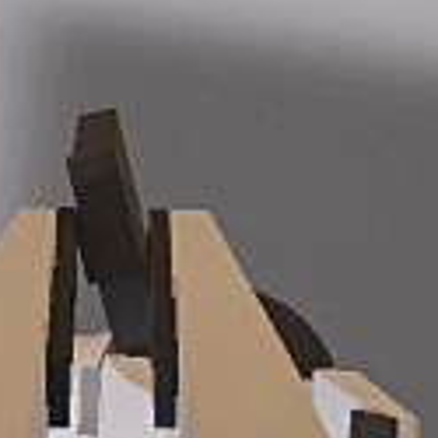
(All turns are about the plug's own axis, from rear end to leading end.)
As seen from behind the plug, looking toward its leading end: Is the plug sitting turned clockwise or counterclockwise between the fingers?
Counterclockwise

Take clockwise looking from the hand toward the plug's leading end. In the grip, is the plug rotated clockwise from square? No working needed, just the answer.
No

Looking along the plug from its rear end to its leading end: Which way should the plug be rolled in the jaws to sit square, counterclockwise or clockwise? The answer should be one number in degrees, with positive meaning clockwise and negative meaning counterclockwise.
+13
